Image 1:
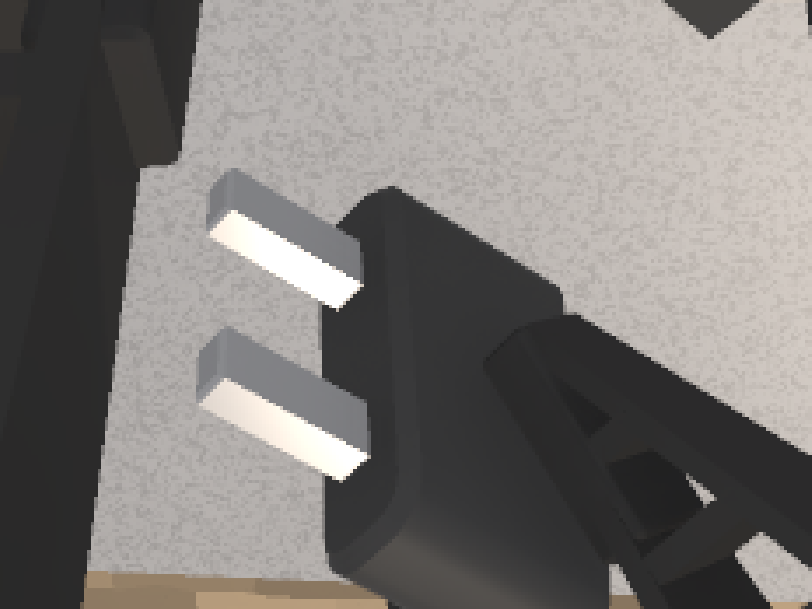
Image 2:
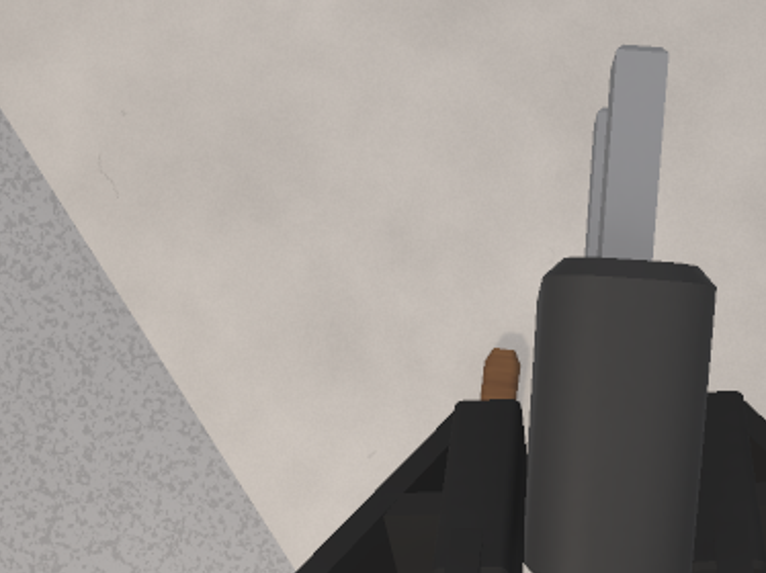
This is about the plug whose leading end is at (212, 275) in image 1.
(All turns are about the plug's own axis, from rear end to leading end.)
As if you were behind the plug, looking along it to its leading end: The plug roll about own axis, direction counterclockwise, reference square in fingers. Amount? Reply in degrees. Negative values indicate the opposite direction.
-5
